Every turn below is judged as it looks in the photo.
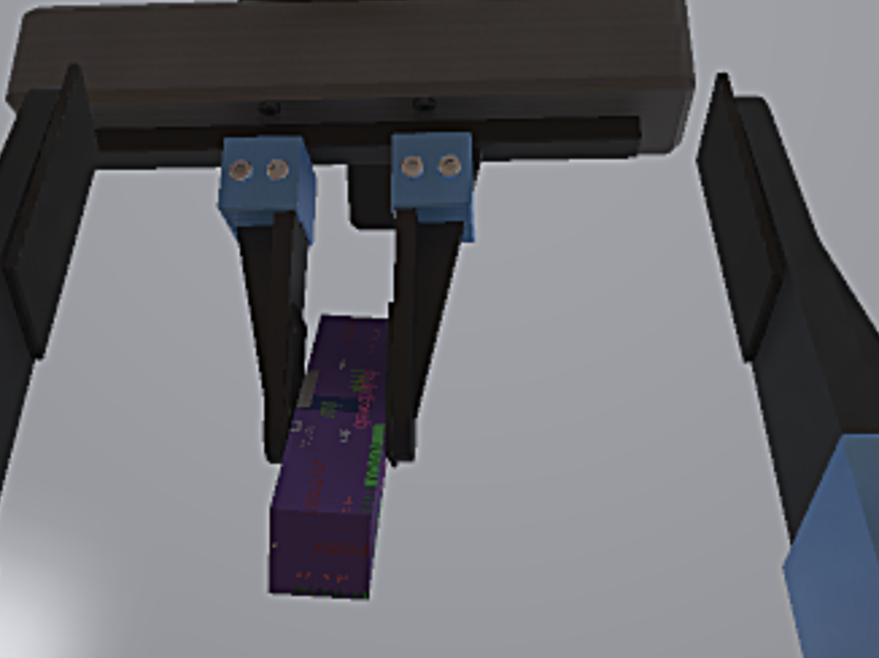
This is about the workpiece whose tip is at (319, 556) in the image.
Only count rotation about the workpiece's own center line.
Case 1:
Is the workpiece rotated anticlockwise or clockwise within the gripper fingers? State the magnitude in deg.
5.3° clockwise
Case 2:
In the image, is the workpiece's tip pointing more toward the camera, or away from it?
Toward
